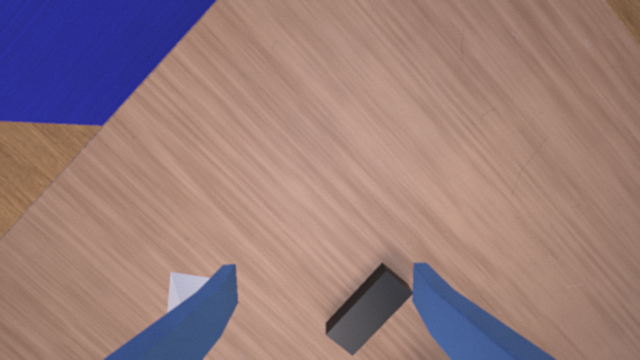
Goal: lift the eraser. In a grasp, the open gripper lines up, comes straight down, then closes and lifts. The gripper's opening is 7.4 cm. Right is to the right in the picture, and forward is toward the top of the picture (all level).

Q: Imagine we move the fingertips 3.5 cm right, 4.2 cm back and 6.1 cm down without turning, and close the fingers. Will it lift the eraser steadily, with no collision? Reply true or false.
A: true

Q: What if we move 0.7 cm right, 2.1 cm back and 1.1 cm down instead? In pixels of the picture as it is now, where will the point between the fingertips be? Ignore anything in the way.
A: [338, 313]

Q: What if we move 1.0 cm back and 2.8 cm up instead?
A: [325, 353]

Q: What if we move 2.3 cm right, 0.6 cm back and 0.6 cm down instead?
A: [375, 288]

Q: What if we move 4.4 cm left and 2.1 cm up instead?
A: [199, 312]

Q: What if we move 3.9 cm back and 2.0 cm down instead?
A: [324, 336]

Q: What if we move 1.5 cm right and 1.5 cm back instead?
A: [359, 315]

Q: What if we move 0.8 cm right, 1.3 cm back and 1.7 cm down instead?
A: [341, 290]

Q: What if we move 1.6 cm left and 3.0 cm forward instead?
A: [284, 214]
